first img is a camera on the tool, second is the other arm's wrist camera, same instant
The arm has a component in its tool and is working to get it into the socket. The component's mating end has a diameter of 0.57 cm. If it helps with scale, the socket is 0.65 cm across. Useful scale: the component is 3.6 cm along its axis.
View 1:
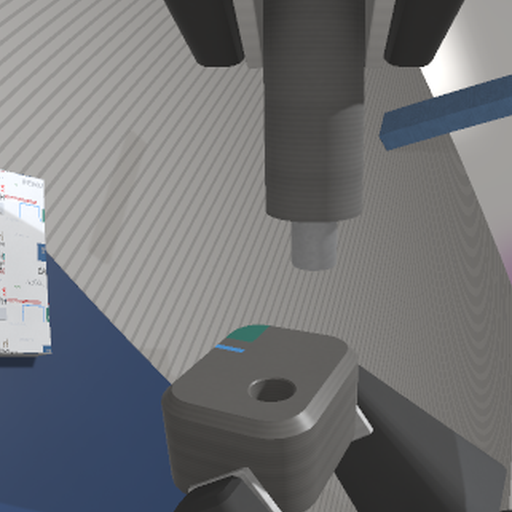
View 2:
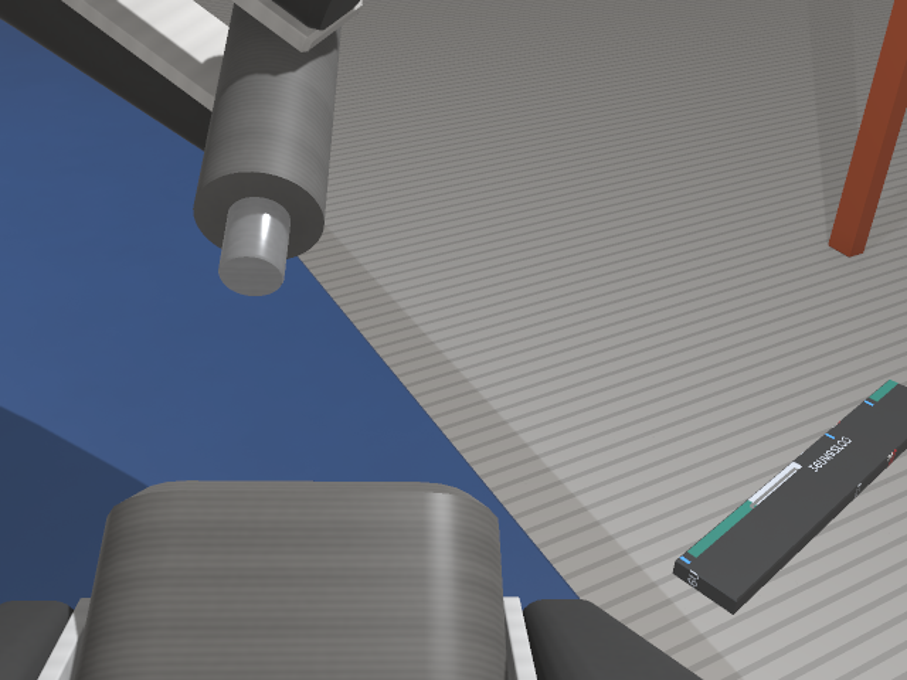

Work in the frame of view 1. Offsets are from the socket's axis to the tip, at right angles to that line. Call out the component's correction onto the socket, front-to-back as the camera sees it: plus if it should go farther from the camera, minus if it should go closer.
+2.8 mm
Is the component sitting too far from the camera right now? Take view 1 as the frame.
No
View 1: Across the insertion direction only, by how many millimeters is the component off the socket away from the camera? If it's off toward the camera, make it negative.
-2.8 mm
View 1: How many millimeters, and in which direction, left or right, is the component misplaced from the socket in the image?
5.9 mm, right
